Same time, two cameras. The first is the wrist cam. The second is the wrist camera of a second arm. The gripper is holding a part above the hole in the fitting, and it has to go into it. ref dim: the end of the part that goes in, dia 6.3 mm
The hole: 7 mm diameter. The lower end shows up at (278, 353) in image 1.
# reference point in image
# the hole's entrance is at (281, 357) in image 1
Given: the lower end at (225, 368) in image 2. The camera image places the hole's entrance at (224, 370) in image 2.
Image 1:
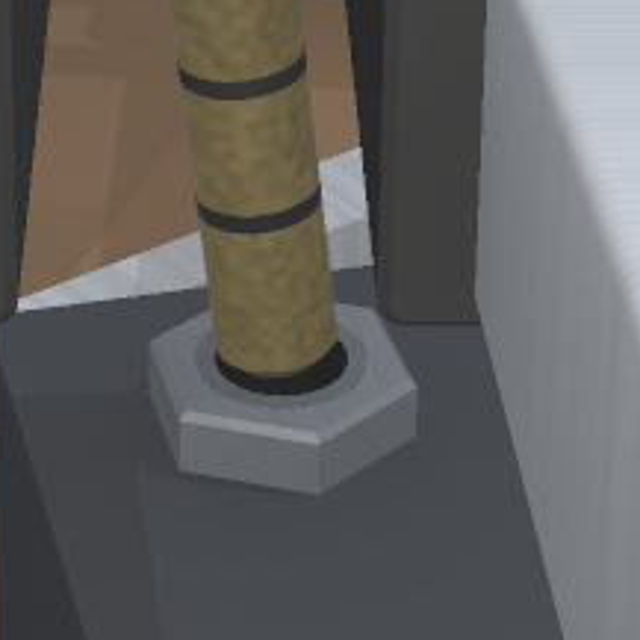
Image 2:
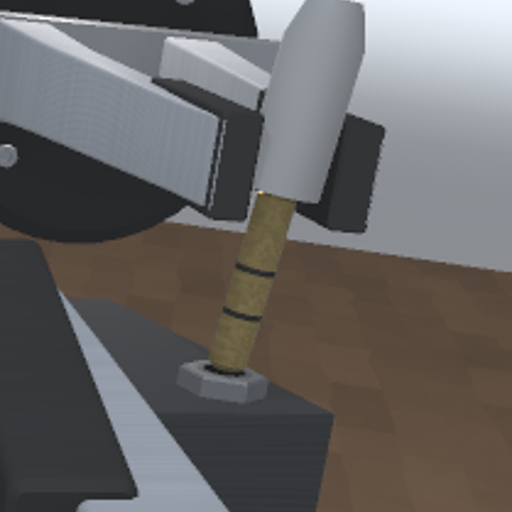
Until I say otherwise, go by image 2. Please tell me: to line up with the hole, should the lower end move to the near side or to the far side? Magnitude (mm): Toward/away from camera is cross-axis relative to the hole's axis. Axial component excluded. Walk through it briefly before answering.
Image 2: lower end at (225, 368), hole at (224, 370)
Image 1: lower end at (278, 353), hole at (281, 357)
Let g be the gap along the axis, d the offset away from image 2's camera, and s the offset to the right in image 2
s ≈ 0.1 mm
In image 2 it looks 0.4 mm out along the axis: 0.97 g + 0.23 d = 0.4
In image 1 it looks 0.2 mm out along the axis: 0.83 g - 0.52 d + 0.18 s = 0.2
Solving: g = 0.4 mm, d = 0.2 mm
=> 0.2 mm to the near side

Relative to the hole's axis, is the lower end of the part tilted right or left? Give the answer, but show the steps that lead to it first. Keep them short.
Lower end at (225, 368)
50 mm back along its center line: (316, 68)
If it were straight, that would be at (280, 62)
The difference has a component of 36.8 px right
At about 6.54 px/mm, that's 36.8 / 6.54 = 5.6 mm
Its top leans asin(5.6 / 50) = 6° that way, so its lower end points left
=> left
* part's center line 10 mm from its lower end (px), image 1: (257, 183)
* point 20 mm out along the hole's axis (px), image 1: (285, 12)
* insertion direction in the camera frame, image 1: [0.00, 0.93, 0.36]
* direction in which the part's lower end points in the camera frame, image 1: [0.12, 0.93, 0.35]
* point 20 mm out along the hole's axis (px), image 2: (245, 251)
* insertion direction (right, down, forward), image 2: [-0.11, 0.96, 0.25]
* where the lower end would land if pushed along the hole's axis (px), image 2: (225, 370)
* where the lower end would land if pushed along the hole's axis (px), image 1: (278, 359)

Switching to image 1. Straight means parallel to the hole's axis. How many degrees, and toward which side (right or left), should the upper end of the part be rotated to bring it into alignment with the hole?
7° to the right

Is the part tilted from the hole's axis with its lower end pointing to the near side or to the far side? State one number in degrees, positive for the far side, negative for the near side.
-1
